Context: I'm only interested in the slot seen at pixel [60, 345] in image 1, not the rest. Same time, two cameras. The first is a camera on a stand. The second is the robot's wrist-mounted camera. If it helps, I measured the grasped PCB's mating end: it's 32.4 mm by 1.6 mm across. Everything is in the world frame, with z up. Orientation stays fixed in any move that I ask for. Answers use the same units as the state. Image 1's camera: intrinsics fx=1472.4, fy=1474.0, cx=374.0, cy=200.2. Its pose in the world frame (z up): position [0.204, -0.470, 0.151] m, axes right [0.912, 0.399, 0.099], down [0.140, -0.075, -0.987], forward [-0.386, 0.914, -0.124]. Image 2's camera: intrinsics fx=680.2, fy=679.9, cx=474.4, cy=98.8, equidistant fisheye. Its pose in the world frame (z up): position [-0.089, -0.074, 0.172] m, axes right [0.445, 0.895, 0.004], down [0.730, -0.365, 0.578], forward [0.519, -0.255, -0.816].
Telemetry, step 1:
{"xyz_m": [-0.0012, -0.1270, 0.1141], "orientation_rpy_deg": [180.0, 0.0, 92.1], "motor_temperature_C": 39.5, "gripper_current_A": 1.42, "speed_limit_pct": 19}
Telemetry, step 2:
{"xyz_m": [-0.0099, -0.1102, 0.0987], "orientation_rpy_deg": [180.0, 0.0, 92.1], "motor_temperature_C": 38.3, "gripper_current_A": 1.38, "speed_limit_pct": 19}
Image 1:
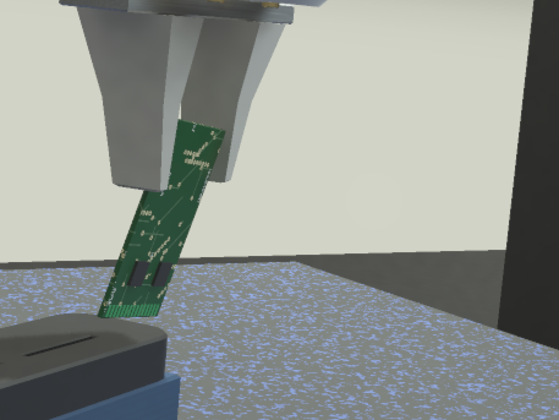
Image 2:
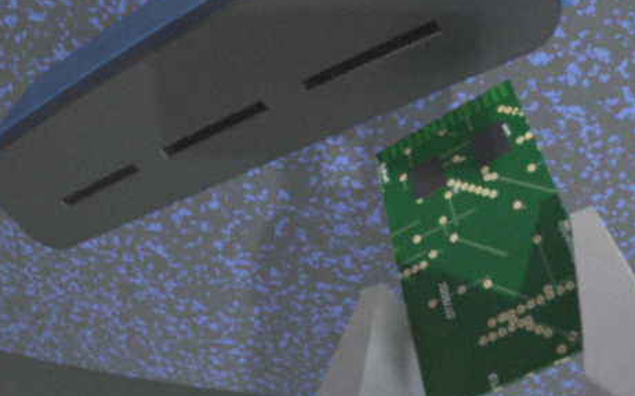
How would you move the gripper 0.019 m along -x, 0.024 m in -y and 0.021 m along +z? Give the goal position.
[-0.0289, -0.1342, 0.1197]

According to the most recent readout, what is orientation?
[180.0, 0.0, 92.1]
